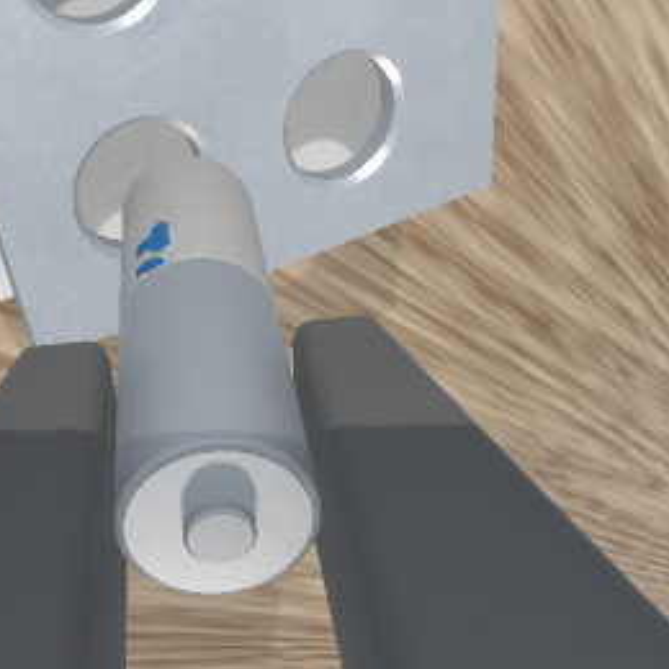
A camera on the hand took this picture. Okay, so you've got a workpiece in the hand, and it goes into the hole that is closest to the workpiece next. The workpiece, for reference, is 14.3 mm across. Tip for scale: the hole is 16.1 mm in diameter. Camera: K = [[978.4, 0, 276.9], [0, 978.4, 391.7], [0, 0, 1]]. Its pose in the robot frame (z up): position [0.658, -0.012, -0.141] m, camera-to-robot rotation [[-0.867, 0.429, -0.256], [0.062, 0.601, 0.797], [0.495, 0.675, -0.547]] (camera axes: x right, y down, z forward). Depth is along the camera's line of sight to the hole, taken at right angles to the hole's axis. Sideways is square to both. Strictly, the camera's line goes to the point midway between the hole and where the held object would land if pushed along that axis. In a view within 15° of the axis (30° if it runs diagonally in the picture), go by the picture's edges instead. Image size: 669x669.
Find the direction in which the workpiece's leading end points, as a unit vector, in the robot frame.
[-0.35, 0.30, -0.89]
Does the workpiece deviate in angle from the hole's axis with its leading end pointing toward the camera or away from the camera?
away
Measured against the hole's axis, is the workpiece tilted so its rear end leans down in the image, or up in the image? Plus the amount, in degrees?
down, 16.2°
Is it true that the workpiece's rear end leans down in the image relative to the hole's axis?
yes
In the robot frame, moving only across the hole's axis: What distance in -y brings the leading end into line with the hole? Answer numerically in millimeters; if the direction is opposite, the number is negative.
-0.6
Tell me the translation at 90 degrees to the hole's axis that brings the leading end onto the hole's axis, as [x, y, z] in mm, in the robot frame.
[1.0, 0.6, 0.1]
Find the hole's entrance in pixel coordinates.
(146, 190)
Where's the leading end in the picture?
(188, 216)
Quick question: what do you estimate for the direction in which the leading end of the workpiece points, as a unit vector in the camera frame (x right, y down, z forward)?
[-0.12, -0.57, 0.82]
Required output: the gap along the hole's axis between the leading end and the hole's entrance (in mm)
9.8 mm
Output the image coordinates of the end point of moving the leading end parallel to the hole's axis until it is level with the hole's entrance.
(153, 183)
